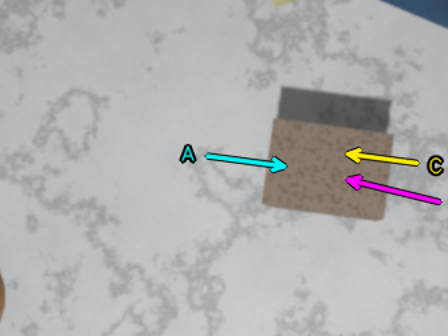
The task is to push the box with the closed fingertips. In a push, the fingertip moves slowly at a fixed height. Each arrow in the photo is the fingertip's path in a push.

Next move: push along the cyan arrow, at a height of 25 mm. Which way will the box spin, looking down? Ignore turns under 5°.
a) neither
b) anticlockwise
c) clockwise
a
